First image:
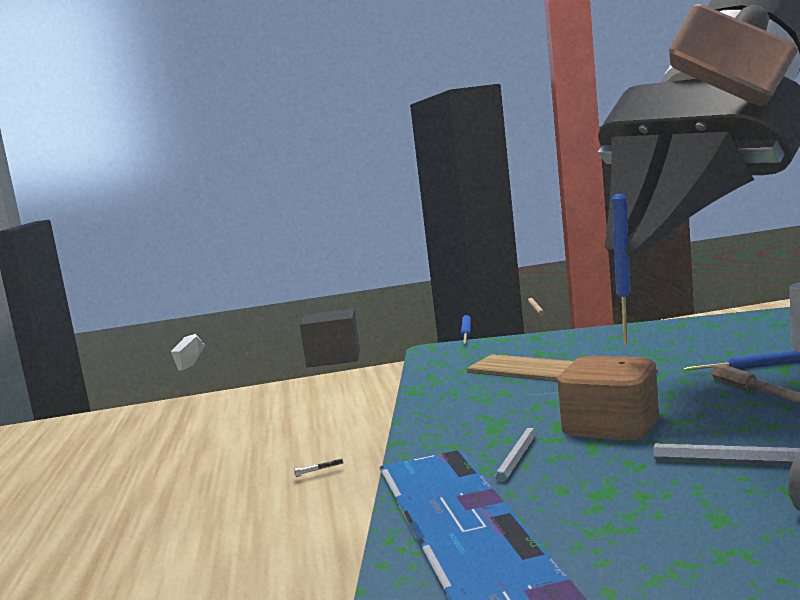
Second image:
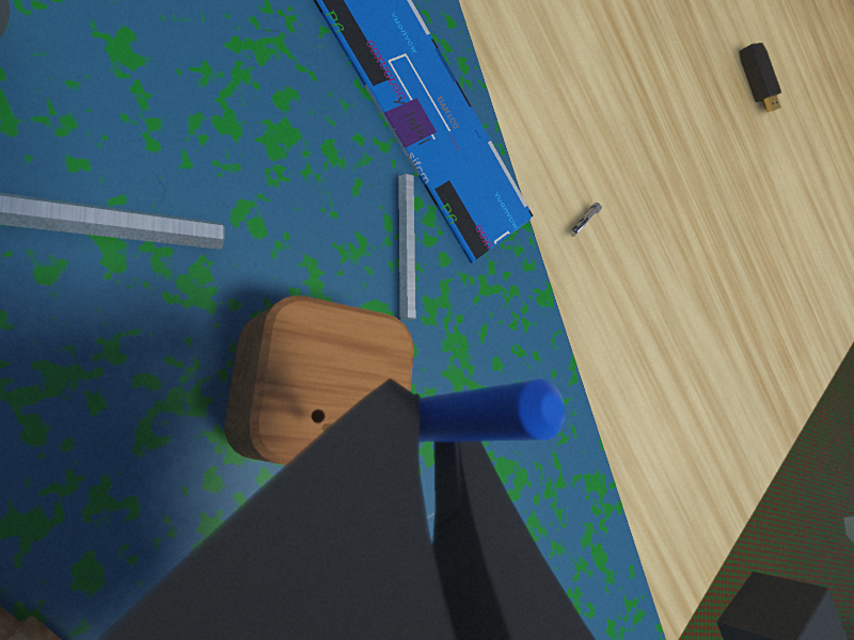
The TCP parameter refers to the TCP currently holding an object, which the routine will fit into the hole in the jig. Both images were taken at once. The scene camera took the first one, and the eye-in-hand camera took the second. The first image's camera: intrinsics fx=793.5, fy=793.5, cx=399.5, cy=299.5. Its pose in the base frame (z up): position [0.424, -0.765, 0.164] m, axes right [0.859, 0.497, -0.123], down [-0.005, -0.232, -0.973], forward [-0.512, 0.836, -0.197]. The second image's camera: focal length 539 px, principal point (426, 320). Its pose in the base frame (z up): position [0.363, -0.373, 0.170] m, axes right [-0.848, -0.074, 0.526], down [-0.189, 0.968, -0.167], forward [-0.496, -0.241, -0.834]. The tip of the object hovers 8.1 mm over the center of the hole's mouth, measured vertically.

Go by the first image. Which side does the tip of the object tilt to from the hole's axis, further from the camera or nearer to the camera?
Further

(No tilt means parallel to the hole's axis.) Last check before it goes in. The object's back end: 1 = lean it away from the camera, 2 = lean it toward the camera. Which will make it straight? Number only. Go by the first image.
1

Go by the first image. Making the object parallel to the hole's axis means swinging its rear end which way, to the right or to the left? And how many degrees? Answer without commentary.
Left, 1°

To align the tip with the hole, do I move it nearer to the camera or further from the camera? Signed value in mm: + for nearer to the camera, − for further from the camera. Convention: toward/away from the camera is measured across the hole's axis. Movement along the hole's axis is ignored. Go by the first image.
2.5

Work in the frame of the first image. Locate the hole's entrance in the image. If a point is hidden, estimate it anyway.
(621, 362)

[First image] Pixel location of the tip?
(625, 345)

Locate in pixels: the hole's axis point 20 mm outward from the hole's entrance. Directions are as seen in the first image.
(619, 324)

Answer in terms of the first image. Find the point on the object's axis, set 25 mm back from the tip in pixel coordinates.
(623, 297)

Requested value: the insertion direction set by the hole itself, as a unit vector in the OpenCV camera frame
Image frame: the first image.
[0.12, 0.97, 0.20]

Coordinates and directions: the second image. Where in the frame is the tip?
(322, 428)

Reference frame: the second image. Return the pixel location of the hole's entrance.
(318, 416)

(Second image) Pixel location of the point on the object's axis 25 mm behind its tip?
(365, 424)

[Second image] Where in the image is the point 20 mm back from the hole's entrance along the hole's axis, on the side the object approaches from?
(351, 414)

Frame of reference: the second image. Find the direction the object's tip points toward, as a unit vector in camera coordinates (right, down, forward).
[-0.50, 0.20, 0.84]

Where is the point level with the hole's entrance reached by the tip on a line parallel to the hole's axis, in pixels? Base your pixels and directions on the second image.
(310, 428)

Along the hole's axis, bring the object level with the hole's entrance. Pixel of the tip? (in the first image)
(626, 361)

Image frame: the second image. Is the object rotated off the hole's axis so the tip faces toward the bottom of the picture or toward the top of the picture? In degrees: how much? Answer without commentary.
Down, 2°

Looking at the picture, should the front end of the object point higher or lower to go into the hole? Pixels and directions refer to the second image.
higher

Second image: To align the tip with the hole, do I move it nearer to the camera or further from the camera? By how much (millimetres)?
Further, 2.1 mm

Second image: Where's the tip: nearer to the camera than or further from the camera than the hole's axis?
Nearer
